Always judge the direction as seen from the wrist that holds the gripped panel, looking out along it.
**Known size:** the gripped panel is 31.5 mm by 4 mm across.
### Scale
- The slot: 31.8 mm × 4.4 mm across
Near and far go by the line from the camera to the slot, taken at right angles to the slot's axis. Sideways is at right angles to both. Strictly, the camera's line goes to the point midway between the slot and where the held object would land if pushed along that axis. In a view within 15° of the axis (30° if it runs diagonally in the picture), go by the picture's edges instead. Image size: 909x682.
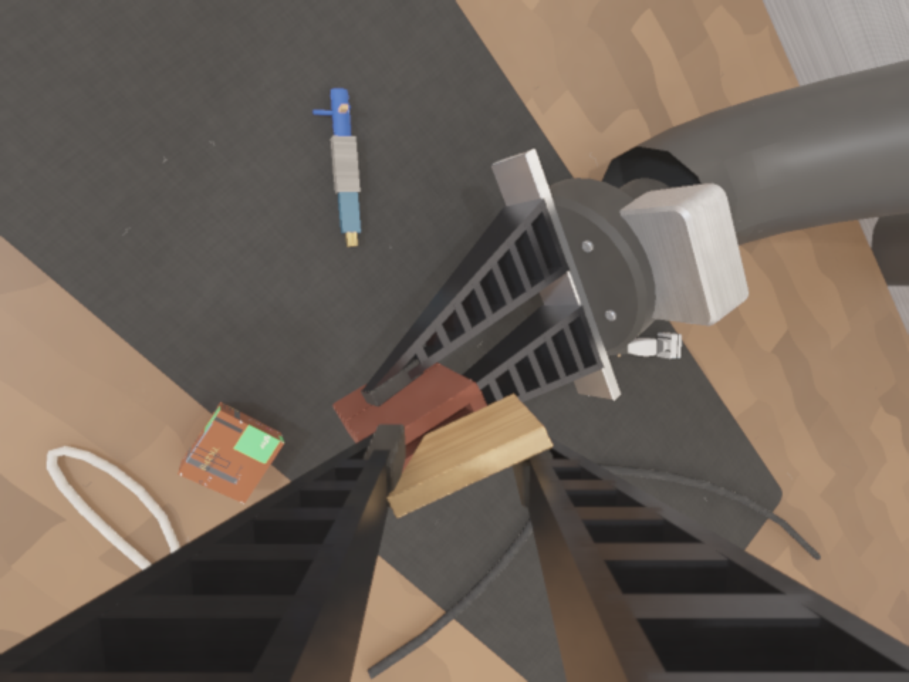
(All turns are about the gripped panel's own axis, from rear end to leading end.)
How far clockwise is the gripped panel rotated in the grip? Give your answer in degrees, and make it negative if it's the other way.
-25
